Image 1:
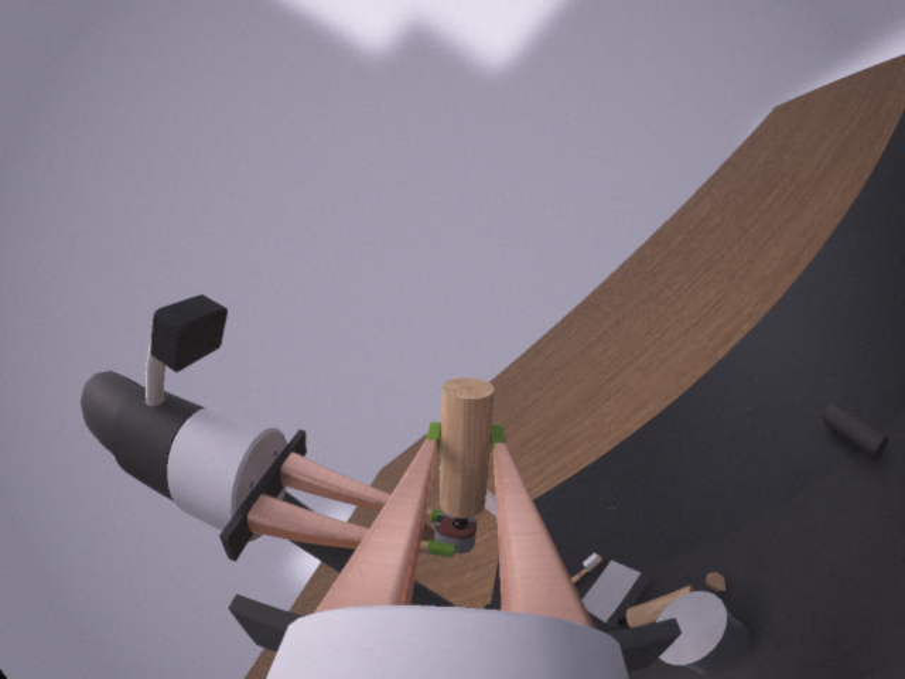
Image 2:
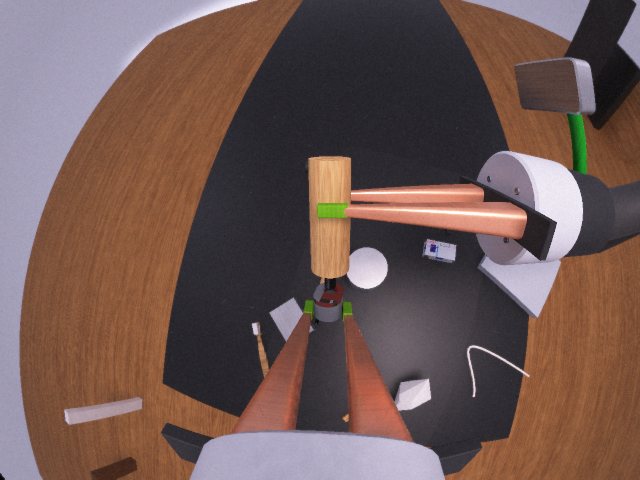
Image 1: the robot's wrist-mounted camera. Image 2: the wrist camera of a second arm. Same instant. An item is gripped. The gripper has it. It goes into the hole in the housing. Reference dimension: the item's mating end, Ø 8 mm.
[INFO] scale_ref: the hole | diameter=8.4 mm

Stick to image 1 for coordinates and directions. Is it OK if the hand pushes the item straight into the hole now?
Yes. It's lined up and straight, so guide it straight in.
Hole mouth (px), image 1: (461, 524)
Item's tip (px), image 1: (461, 521)
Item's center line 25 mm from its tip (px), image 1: (463, 490)
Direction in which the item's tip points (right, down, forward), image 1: [-0.03, 0.96, 0.26]
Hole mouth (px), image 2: (330, 289)
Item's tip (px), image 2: (330, 287)
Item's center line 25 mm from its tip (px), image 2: (330, 255)
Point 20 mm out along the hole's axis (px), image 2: (330, 265)
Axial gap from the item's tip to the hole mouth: 0.22 cm
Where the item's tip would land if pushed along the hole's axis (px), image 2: (330, 289)
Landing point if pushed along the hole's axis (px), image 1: (461, 524)
